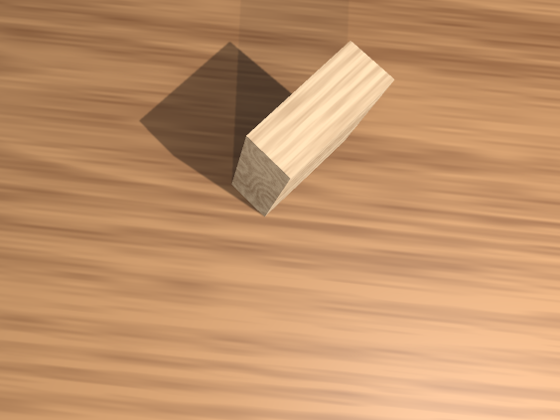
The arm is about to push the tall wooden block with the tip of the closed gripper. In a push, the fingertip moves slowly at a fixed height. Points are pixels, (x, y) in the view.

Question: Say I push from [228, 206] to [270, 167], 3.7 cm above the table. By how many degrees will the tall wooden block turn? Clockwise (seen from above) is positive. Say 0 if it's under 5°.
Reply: 0
